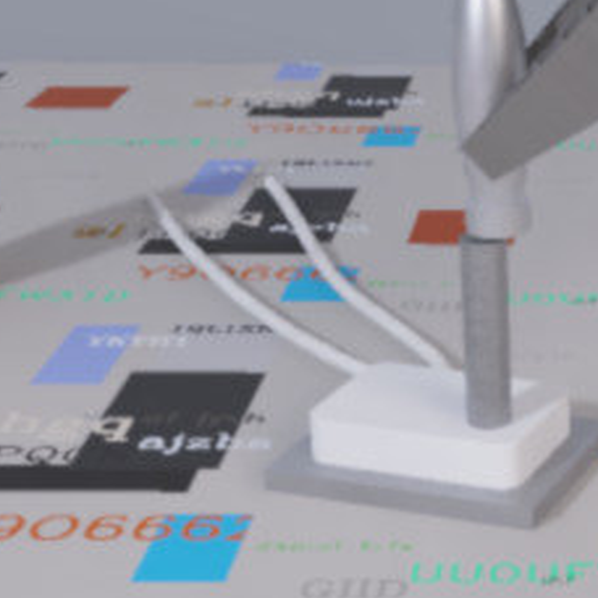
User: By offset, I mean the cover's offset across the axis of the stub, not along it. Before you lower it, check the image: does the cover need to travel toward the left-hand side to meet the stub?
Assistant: Yes
